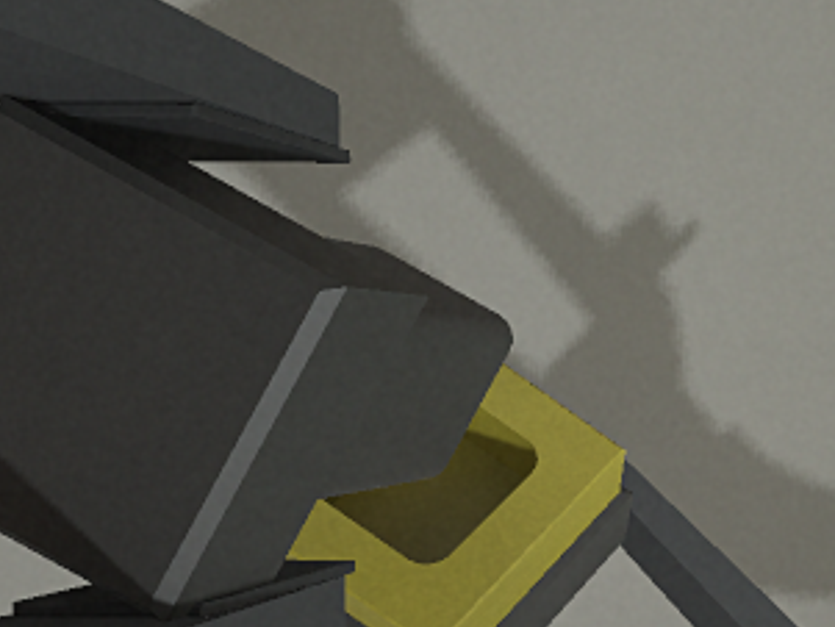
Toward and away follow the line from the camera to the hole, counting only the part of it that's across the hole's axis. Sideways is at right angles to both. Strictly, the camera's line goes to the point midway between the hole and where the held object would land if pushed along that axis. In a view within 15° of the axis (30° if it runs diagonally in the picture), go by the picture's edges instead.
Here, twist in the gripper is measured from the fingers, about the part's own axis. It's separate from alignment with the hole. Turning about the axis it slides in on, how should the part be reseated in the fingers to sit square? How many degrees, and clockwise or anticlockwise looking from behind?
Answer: 29 degrees anticlockwise
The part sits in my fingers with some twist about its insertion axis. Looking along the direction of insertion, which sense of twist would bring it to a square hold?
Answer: Counterclockwise
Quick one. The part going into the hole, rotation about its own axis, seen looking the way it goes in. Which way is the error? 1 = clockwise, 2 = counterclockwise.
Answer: 2
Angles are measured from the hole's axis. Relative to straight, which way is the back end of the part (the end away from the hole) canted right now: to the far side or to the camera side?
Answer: Camera side
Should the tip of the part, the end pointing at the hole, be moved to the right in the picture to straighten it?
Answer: No
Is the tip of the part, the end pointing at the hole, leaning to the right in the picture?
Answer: Yes
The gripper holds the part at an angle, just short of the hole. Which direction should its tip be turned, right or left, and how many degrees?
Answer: Left, 29 degrees
